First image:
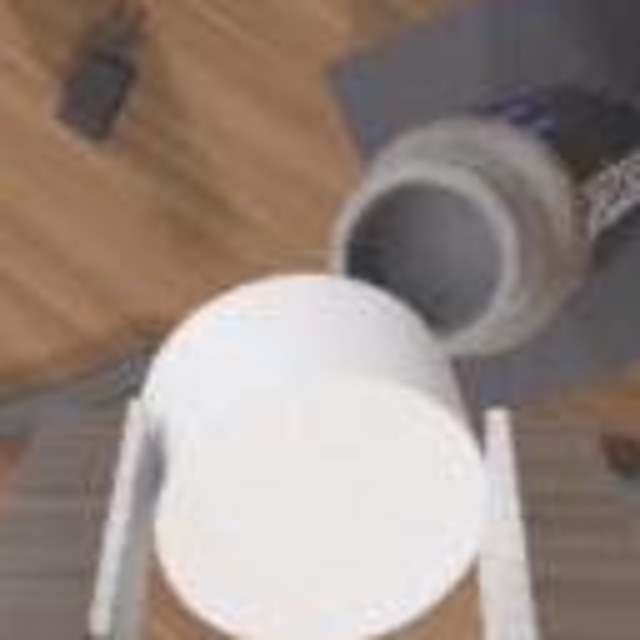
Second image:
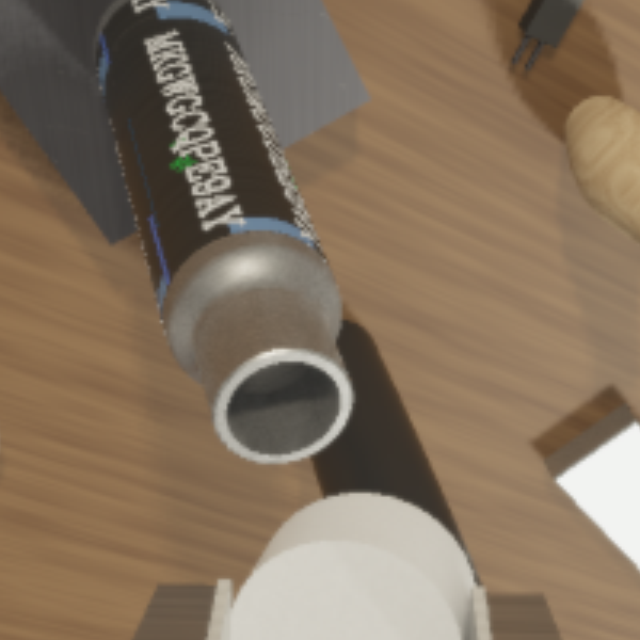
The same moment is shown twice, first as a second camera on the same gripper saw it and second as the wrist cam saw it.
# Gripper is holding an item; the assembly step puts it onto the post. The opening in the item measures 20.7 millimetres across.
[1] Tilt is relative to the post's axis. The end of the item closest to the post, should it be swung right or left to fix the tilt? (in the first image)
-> It should be swung right.

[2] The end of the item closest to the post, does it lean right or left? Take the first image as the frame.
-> It leans left.

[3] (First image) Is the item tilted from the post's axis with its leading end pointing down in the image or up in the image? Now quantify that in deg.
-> 22° up

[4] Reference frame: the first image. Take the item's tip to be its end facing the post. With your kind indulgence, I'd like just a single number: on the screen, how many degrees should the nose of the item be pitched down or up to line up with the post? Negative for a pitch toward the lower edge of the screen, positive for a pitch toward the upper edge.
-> -22°

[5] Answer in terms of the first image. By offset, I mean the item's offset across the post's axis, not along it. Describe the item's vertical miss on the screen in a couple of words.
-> Too far down
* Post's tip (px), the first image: [422, 262]
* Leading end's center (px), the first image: [296, 409]
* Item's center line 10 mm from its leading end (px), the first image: [315, 483]
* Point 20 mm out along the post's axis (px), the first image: [373, 290]
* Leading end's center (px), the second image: [366, 596]
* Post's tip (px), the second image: [284, 409]
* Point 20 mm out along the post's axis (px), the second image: [316, 508]
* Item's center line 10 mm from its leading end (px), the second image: [350, 634]
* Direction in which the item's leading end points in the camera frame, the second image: [0.17, -0.40, 0.90]
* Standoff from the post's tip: 42 mm
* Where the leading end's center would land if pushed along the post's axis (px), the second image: [288, 370]
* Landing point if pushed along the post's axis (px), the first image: [413, 326]
